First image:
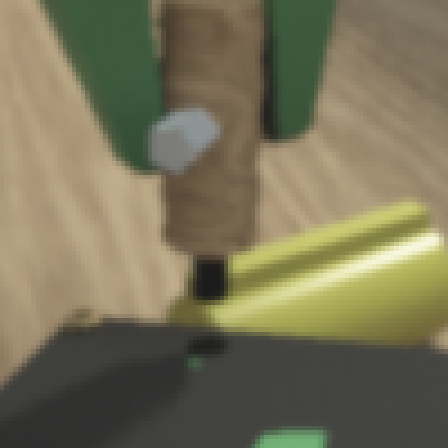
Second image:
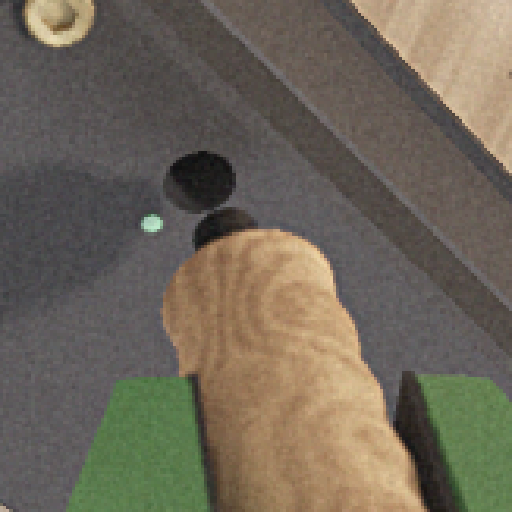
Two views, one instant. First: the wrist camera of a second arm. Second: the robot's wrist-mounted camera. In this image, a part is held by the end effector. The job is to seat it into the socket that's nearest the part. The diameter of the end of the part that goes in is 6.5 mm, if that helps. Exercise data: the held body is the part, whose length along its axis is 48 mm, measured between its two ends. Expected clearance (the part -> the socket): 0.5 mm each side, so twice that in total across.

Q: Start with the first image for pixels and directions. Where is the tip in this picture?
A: [209, 296]

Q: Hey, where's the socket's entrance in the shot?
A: [206, 346]

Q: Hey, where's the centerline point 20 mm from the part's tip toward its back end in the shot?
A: [210, 181]

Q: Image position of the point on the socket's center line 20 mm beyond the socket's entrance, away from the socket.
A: [196, 237]

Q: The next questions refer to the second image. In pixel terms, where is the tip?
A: [224, 234]

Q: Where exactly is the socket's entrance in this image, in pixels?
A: [199, 182]

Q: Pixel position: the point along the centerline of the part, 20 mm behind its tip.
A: [271, 369]

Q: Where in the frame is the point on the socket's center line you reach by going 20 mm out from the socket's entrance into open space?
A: [225, 301]

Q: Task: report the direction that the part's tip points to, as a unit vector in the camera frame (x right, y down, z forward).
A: [-0.12, -0.67, 0.73]

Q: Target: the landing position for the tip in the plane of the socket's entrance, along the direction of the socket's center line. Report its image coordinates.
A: [213, 183]

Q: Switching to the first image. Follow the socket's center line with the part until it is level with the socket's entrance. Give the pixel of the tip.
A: [214, 345]

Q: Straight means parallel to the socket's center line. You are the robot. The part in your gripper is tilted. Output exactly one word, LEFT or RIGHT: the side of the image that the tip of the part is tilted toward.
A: LEFT

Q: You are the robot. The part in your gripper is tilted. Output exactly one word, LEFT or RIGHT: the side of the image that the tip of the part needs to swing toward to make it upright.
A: RIGHT
